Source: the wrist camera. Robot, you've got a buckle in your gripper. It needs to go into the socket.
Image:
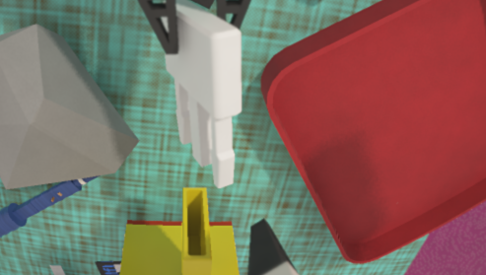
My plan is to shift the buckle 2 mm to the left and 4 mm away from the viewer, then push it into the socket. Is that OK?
No. That move goes the wrong way. Tilt the buckle's back end 5 deg to the right, pivoting on its tip. Turn it 24 deg clockwise, as seen from its back end. Move the buckle 2 mm to the left and 4 mm toward the viewer. Then push it straight in.
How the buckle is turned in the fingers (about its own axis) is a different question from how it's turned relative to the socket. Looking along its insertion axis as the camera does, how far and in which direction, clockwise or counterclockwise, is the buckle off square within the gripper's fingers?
It's 24° counterclockwise off square in the fingers.
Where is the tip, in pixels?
(204, 160)
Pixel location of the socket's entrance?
(195, 220)
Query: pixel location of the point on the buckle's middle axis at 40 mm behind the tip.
(197, 42)
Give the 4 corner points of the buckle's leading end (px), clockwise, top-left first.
(179, 140), (193, 135), (233, 183), (218, 188)
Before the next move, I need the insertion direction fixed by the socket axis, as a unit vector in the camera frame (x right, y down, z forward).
[-0.07, 0.90, 0.42]
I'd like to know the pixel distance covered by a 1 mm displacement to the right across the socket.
2.9
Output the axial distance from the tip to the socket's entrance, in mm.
23 mm
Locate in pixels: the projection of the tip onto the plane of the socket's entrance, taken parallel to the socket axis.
(202, 212)
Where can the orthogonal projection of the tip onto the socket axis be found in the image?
(197, 167)
